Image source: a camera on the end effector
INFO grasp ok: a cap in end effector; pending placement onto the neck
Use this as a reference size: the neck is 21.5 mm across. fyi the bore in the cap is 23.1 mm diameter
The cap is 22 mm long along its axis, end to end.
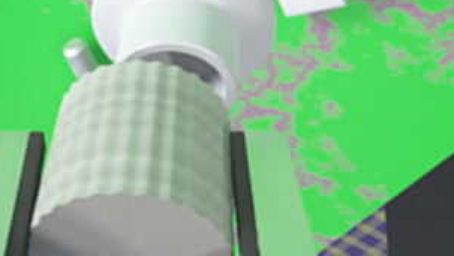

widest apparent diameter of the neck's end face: 122 px
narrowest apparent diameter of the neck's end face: 85 px
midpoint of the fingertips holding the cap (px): (137, 138)
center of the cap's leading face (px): (145, 122)
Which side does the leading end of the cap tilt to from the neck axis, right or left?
left
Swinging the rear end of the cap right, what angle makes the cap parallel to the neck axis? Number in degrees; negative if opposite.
-3
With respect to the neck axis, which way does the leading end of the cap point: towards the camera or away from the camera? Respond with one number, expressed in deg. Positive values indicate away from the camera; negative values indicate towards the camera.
1
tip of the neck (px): (174, 89)
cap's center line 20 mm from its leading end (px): (131, 244)
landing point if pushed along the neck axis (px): (151, 81)
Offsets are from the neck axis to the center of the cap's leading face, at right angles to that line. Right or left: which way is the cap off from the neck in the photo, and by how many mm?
Left, 3.9 mm
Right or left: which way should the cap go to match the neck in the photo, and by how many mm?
Right, 3.9 mm
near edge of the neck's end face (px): (181, 45)
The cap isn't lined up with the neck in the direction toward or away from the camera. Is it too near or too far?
Too near
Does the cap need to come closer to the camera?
No.
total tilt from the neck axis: 3°
